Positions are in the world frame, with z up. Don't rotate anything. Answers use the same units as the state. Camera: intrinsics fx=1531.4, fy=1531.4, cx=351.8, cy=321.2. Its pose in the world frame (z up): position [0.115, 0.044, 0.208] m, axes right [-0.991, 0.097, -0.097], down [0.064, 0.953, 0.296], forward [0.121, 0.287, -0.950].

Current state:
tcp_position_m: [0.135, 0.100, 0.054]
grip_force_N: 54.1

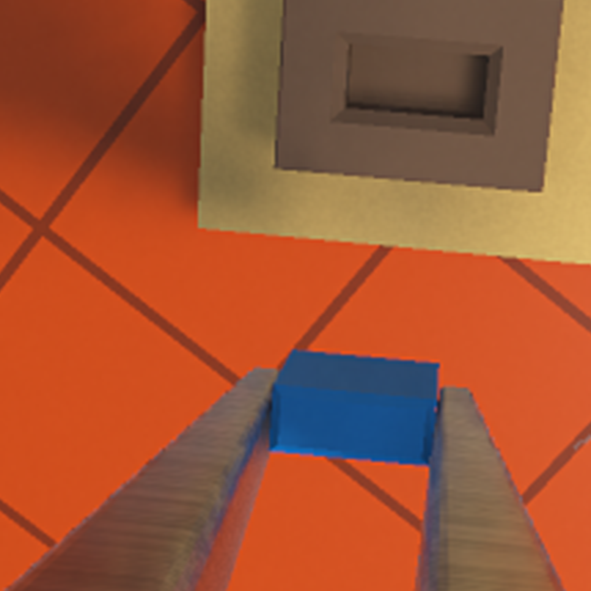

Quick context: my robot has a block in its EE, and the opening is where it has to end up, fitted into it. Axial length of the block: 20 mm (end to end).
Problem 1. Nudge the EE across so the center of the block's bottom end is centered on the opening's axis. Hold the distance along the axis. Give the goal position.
[0.128, 0.071, 0.054]

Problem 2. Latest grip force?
54.1 N
